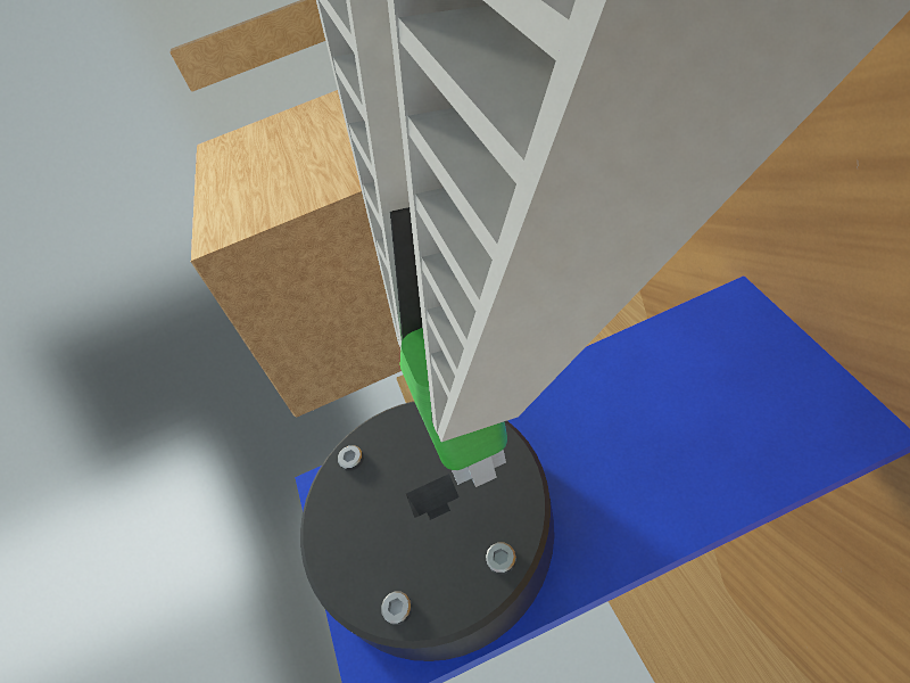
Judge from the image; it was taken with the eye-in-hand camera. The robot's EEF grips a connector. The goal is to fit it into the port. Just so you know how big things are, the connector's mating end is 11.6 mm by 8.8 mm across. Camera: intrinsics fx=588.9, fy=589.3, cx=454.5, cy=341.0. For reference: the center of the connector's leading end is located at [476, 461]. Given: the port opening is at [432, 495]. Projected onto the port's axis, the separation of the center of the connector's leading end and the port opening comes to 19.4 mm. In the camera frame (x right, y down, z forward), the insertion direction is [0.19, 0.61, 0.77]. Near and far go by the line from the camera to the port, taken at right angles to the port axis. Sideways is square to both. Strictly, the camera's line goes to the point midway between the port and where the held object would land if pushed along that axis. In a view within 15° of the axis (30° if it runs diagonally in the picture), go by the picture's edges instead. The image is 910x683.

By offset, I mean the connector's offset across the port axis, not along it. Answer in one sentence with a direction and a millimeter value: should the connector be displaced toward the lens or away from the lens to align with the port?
It should be displaced 6.9 mm away from the lens.
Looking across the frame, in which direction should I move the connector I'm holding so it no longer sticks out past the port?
To the left.
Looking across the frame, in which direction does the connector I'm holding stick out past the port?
To the right.
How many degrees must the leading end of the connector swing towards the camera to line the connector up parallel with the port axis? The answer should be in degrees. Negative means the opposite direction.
+5
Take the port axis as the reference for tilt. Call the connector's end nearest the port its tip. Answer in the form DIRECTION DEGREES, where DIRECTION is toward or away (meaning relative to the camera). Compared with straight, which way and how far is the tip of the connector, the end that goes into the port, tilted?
away 5
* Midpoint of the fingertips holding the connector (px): [454, 378]
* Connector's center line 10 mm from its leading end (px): [470, 443]
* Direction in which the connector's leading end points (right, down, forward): [0.15, 0.54, 0.82]
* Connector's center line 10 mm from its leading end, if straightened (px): [468, 439]
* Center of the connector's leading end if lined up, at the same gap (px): [413, 461]
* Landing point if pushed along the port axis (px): [489, 496]
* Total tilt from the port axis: 5°
